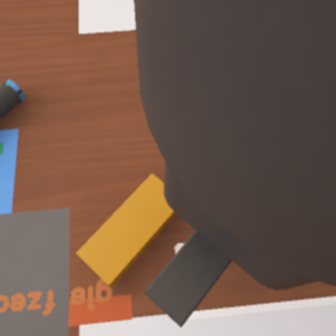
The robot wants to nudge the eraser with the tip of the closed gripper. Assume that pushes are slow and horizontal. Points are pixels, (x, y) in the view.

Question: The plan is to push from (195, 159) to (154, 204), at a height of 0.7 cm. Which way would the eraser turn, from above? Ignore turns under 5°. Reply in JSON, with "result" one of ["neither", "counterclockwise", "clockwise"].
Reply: {"result": "neither"}
